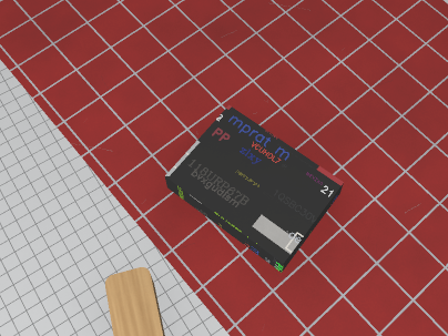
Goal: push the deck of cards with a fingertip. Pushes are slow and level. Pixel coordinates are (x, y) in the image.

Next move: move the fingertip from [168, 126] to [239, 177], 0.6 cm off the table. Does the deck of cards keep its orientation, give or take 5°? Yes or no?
Yes
